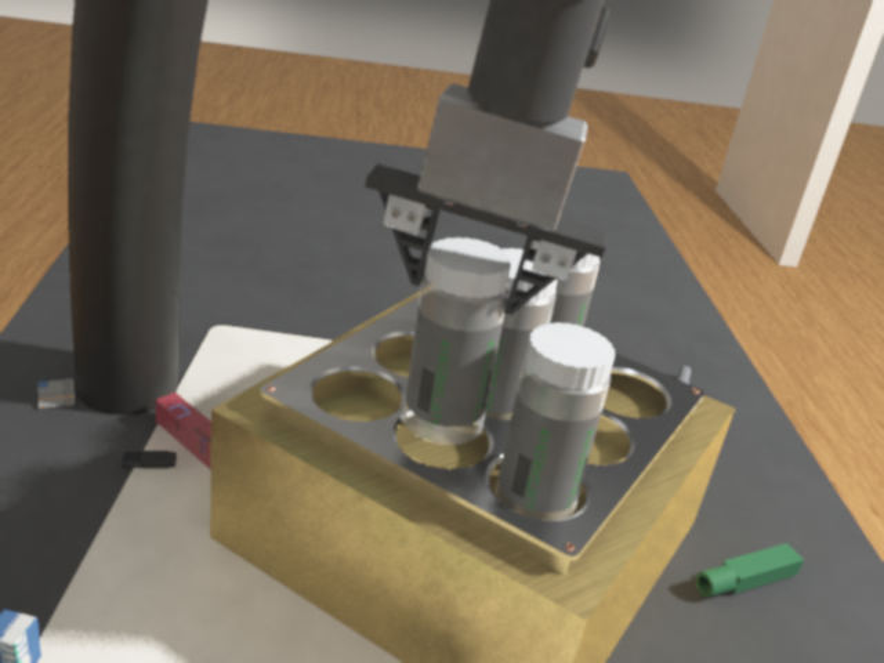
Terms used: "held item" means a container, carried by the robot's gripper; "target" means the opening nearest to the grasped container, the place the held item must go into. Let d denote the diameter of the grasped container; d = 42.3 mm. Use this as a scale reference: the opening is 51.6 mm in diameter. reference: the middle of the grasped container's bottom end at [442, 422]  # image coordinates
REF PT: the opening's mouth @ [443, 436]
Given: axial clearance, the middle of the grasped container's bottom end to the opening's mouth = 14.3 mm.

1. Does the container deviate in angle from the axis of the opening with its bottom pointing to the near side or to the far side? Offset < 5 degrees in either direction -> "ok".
ok

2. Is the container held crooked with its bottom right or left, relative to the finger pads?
Right

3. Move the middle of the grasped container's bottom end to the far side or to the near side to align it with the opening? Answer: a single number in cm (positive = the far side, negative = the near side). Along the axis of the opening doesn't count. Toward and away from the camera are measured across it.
0.8

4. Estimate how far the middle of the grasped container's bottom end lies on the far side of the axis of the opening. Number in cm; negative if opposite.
-0.8
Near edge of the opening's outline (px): [438, 464]
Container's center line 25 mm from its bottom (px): [448, 383]
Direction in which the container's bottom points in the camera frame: [-0.13, 0.86, 0.49]
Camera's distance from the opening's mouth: 49.0 cm
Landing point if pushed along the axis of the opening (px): [438, 444]
